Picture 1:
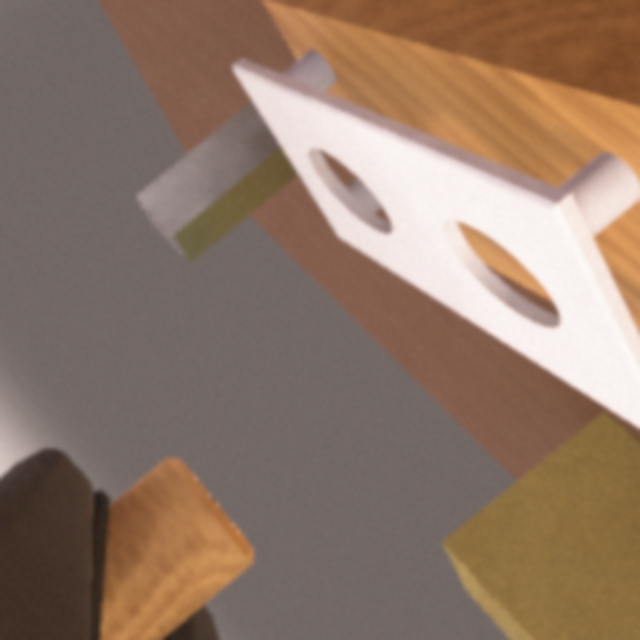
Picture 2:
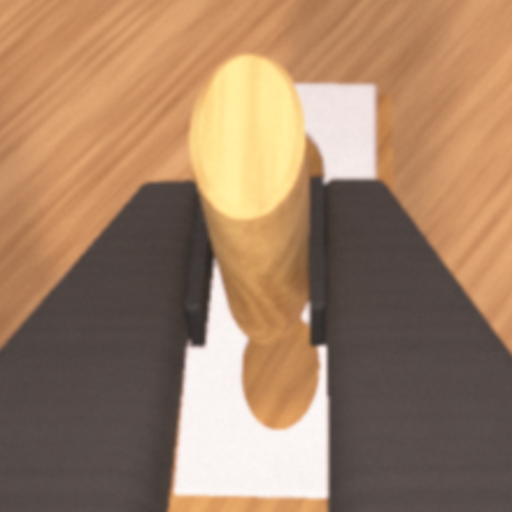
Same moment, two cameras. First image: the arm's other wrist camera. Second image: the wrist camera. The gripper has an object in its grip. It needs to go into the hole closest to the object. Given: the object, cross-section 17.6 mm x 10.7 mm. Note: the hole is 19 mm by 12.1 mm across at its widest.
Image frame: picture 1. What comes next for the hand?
It's lined up and straight, so guide it straight in.

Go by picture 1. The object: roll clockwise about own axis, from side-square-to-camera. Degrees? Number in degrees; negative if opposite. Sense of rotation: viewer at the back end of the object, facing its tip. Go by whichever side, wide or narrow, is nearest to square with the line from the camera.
+33

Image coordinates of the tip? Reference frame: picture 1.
[215, 503]

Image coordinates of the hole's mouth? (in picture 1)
[499, 273]

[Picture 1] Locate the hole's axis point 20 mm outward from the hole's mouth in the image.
[336, 404]

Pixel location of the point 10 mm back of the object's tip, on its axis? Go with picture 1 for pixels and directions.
[136, 568]

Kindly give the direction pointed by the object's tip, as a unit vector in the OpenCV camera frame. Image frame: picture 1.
[0.77, -0.64, -0.01]

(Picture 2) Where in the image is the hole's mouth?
[280, 367]

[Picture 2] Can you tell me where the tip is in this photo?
[268, 276]

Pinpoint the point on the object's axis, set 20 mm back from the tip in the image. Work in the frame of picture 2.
[258, 205]

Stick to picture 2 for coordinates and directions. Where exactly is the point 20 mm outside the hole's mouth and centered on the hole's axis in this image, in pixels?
[274, 320]

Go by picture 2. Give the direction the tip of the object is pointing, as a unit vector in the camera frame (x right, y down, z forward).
[0.01, 0.50, 0.87]

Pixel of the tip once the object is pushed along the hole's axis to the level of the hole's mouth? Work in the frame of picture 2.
[280, 367]

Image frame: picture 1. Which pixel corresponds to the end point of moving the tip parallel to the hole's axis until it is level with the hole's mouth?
[499, 273]
